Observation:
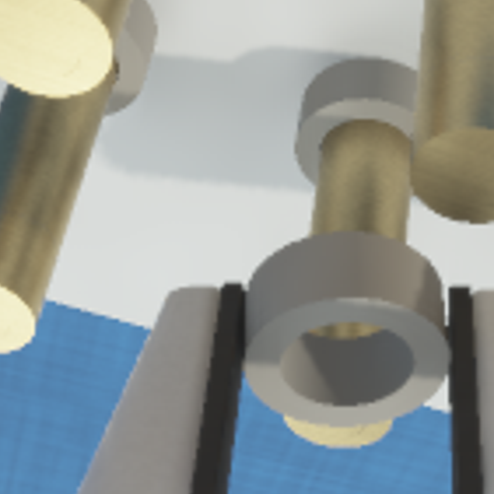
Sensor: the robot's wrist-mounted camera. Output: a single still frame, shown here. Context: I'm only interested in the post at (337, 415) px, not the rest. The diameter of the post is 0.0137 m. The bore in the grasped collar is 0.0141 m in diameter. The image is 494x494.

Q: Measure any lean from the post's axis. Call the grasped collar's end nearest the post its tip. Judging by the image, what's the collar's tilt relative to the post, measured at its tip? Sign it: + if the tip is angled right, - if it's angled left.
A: -7.2°

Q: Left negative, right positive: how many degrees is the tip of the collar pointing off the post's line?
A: -7.2°

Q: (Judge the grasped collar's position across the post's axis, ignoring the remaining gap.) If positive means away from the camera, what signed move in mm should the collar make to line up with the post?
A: +25 mm
